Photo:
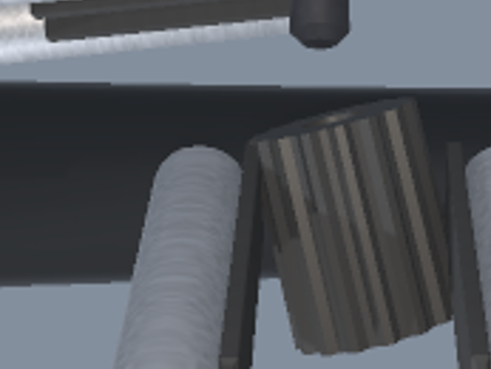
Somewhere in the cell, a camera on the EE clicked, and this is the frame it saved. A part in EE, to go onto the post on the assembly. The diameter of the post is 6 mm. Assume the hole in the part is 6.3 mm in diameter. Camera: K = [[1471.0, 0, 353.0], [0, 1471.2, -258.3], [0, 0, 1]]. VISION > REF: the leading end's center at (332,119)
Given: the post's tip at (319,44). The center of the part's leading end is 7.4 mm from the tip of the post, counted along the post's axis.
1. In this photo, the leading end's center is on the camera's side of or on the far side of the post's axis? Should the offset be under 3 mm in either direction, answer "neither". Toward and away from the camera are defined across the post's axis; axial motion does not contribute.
neither
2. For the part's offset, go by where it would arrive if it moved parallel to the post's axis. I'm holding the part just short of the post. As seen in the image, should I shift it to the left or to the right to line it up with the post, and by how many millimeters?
To the left, 1 mm
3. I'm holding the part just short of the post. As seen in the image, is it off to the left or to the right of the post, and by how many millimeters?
To the right, 1 mm
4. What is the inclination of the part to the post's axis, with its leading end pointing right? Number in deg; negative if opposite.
-14
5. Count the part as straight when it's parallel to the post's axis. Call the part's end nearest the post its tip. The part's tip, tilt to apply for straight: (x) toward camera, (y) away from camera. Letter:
y
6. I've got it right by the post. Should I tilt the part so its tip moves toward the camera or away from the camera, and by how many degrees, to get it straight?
Tip away from the camera, 20°
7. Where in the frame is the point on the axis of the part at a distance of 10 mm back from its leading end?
(357,224)
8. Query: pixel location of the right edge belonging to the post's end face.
(337,44)
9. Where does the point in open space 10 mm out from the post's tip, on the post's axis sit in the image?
(319,146)
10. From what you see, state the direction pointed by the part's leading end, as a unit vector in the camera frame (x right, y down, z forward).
[-0.24, -0.96, 0.15]
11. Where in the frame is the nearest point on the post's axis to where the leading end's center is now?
(319,119)
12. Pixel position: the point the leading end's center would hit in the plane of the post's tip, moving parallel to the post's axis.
(332,44)
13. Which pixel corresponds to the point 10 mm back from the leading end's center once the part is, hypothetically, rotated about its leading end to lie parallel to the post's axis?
(332,227)
